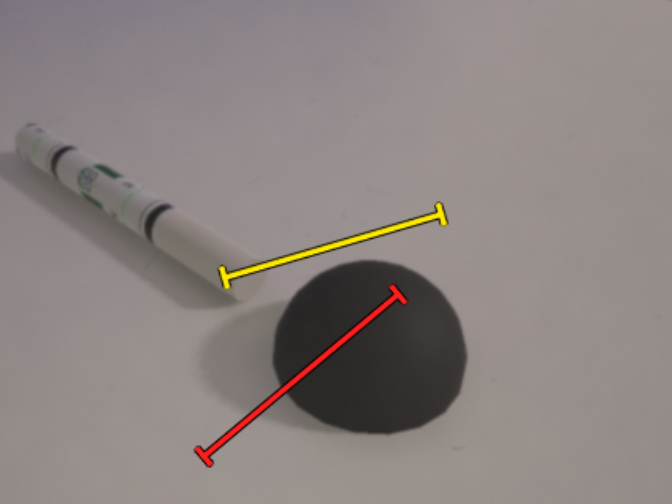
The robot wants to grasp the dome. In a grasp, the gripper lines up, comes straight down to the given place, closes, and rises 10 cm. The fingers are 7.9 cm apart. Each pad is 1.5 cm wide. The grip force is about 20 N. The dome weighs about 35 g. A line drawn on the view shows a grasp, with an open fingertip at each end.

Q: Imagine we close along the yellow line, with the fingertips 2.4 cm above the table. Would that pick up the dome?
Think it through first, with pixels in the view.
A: Open fingertips: (224, 277) and (441, 214)
Way in: clear.
Between the pads: nothing. They close 0.2 cm to the side of it.
Answer: No
